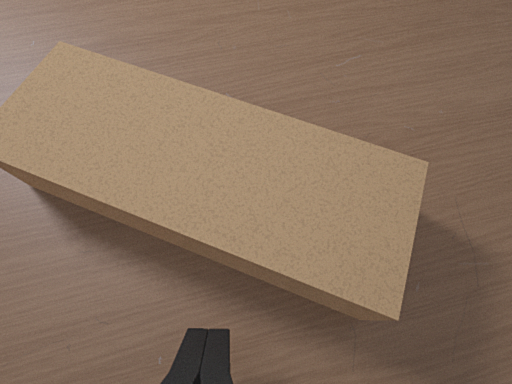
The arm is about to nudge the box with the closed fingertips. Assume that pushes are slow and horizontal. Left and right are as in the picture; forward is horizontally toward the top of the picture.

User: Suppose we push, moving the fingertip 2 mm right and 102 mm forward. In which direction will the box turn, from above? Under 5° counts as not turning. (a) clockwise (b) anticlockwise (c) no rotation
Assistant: b

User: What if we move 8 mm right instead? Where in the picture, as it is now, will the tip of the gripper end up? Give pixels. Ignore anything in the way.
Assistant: [228, 340]
